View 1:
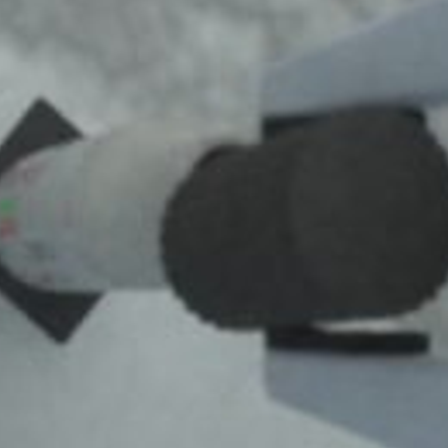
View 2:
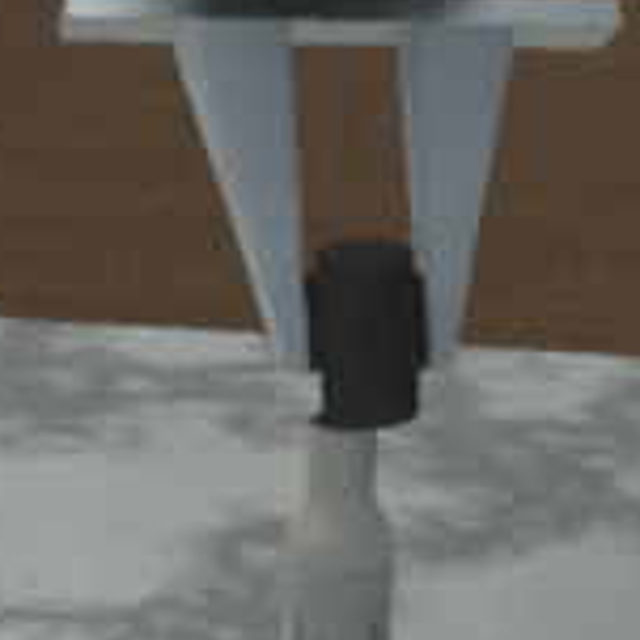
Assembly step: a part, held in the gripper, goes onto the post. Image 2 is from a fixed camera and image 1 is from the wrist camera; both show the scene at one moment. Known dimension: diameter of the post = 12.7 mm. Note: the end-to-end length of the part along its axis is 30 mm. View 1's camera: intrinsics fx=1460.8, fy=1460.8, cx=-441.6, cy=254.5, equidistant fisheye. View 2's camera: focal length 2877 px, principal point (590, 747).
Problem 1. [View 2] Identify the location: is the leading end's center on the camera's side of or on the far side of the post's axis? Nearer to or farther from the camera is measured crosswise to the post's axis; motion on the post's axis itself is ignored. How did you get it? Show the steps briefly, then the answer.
View 2: leading end at (371, 411), post at (342, 420)
View 1: leading end at (237, 244), post at (232, 193)
Let g be the gap along the axis, d the offset away from view 2's camera, and s the offset to the right in view 2
s ≈ 5.2 mm
In view 2 it looks 1.8 mm out along the axis: 0.94 g + 0.35 d = 1.8
In view 1 it looks -0.3 mm out along the axis: 0.42 g + 0.86 d - 0.31 s = -0.3
Solving: g = 1.6 mm, d = 0.7 mm
=> Far side

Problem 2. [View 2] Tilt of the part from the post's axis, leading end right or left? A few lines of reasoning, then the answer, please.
Leading end at (371, 411)
20 mm back along its center line: (365, 305)
If it were straight, that would be at (373, 305)
The difference has a component of 7.3 px left
At about 5.64 px/mm, that's 7.3 / 5.64 = 1.3 mm
Its rear end leans asin(1.3 / 20) = 4° that way, so its leading end points right
=> Right
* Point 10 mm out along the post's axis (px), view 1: (274, 186)
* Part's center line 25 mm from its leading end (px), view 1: (354, 217)
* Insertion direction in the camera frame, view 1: [0.04, 0.02, 1.00]
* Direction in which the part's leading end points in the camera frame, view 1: [0.03, 0.09, 1.00]
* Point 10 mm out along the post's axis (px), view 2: (342, 368)
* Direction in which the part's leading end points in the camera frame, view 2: [0.01, 0.89, 0.46]
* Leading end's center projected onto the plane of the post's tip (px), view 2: (370, 419)
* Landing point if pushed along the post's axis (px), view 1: (230, 245)

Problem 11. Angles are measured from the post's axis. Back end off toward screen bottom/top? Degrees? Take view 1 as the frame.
Toward screen top, 4°

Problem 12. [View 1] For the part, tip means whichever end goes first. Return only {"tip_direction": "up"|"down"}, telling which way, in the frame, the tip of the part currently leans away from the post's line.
{"tip_direction": "down"}
